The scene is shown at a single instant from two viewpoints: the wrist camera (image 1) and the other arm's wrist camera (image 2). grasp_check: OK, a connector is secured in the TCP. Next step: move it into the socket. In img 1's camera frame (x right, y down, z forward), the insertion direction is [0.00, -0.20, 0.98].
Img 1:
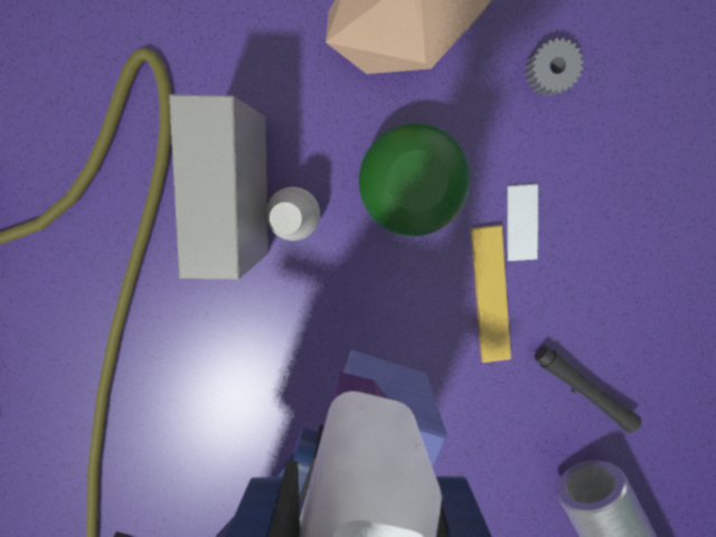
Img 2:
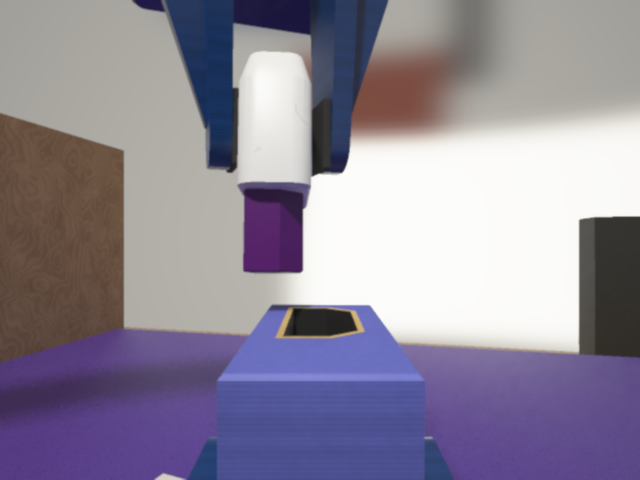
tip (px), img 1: (352, 434)
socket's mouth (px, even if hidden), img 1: (372, 491)
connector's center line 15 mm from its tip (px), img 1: (354, 480)
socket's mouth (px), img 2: (321, 320)
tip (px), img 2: (276, 272)
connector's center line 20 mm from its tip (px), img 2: (276, 174)
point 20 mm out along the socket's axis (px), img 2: (321, 198)
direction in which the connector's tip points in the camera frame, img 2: [0.00, 1.00, -0.09]
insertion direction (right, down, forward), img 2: [0.00, 1.00, 0.01]
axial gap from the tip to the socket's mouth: 6.5 mm
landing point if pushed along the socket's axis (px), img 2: (276, 305)
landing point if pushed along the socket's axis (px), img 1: (353, 416)

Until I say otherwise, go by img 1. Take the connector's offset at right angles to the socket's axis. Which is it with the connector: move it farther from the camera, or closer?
Move it farther from the camera, 16.9 mm.

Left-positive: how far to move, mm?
-3.6 mm

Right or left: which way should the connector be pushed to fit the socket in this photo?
It should be pushed to the right.

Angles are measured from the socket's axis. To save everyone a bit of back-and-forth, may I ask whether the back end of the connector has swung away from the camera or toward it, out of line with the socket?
Toward

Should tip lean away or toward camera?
toward

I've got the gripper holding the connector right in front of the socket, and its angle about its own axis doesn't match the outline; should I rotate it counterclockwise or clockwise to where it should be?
Rotate it 4° clockwise.

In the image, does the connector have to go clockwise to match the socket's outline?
Yes.

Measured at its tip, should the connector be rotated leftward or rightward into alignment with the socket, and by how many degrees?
Rightward, 2°
